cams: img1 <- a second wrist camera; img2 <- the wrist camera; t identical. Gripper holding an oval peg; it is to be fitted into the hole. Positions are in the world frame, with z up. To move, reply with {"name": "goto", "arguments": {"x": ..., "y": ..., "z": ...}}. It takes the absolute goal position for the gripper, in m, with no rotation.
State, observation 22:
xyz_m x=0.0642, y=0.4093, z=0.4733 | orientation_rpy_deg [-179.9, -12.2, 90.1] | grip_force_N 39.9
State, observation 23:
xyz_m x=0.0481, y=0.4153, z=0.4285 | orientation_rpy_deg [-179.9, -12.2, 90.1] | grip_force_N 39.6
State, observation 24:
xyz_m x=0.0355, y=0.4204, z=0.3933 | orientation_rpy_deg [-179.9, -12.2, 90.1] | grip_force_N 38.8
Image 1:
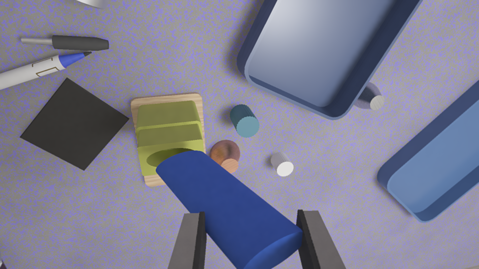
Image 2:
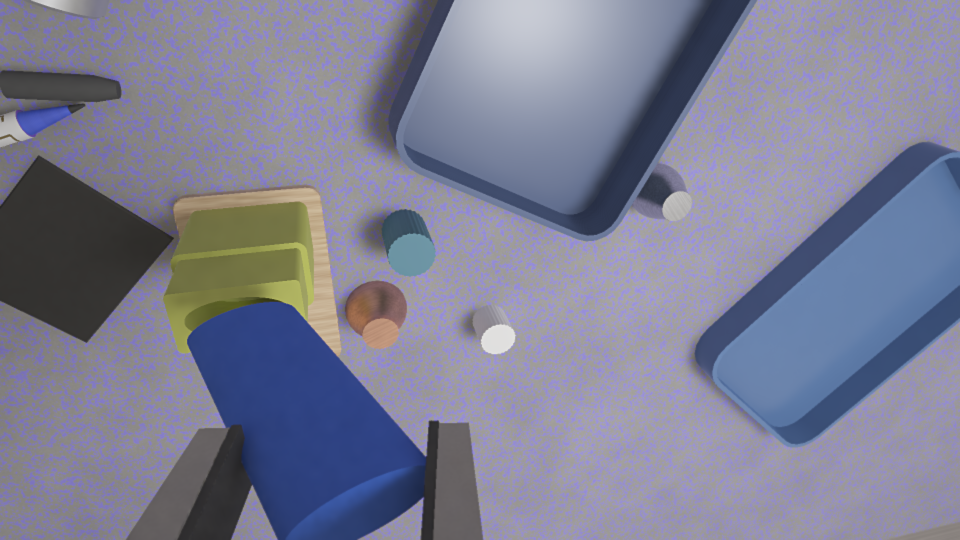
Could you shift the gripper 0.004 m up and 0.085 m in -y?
{"name": "goto", "arguments": {"x": 0.0355, "y": 0.3354, "z": 0.3973}}
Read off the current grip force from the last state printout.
38.8 N
